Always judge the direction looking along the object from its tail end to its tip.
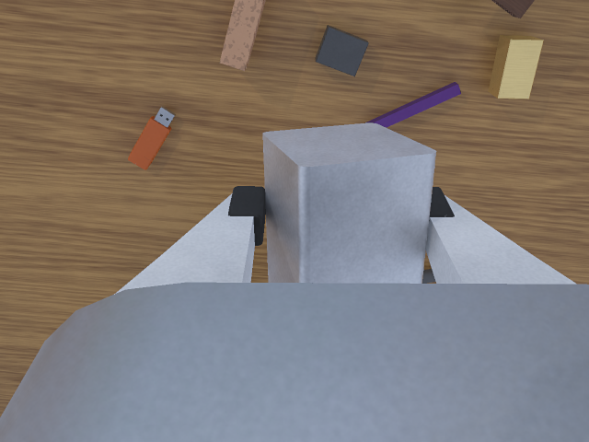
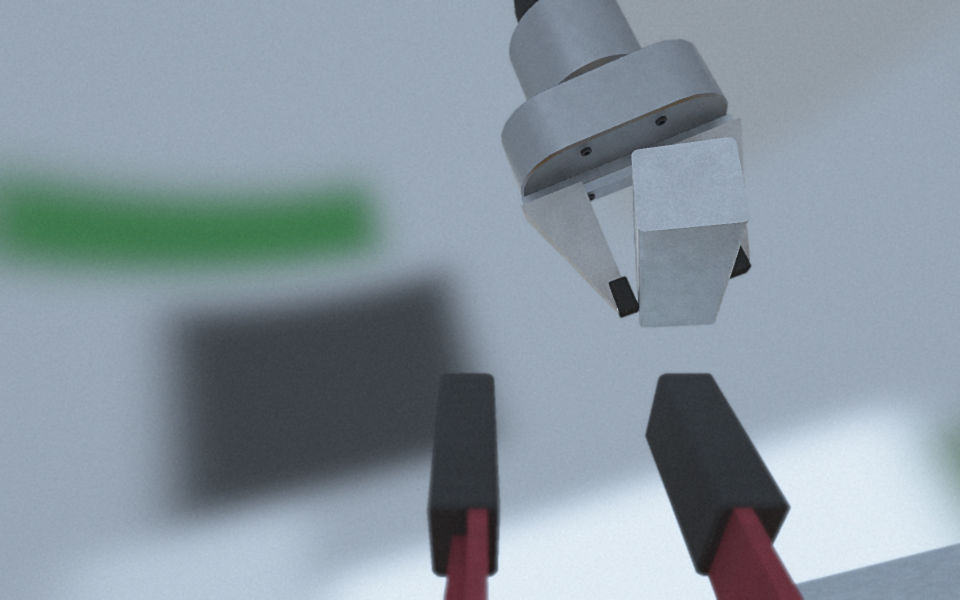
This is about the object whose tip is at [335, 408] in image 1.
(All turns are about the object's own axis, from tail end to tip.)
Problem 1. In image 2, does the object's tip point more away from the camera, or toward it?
toward
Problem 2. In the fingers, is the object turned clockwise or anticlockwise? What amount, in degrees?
anticlockwise, 18°
